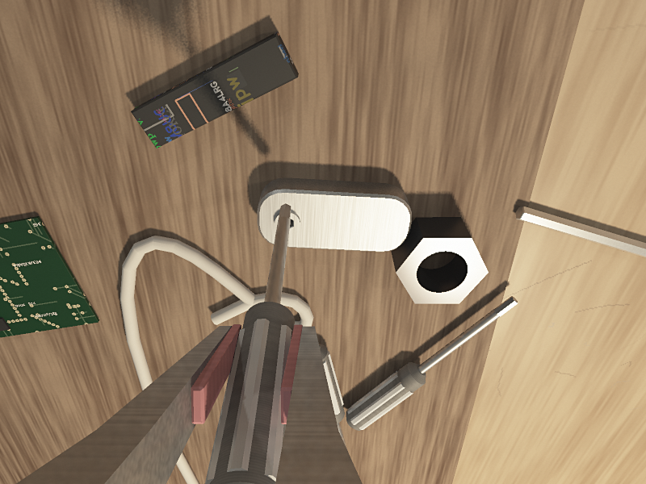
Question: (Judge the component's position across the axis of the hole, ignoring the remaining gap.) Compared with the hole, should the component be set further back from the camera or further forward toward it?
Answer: Further back
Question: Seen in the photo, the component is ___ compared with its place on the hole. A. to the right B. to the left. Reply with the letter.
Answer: B
